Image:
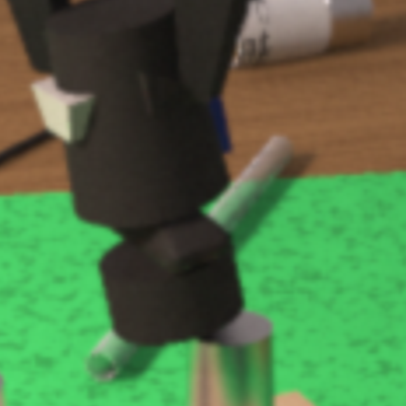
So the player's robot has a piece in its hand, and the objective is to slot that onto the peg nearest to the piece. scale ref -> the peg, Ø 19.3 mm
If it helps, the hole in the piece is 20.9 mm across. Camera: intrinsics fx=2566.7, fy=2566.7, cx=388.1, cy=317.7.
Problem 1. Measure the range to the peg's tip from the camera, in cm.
55.3 cm

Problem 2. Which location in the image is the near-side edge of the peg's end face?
[229, 345]

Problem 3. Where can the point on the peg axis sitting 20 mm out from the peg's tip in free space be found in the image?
[226, 241]

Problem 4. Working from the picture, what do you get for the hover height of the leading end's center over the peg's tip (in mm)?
3 mm

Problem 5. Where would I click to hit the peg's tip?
[228, 327]

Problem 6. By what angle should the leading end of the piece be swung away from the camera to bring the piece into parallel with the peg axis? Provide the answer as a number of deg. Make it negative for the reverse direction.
0

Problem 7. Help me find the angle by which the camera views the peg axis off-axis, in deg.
66°

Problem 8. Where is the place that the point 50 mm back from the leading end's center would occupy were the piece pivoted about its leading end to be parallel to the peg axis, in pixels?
[171, 93]

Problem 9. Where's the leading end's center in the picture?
[179, 315]

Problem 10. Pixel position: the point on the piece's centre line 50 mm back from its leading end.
[131, 98]

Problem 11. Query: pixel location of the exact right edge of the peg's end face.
[273, 325]

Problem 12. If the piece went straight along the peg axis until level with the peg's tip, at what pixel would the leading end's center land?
[179, 330]

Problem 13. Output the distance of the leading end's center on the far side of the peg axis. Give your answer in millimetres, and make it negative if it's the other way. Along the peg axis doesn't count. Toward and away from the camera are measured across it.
-1
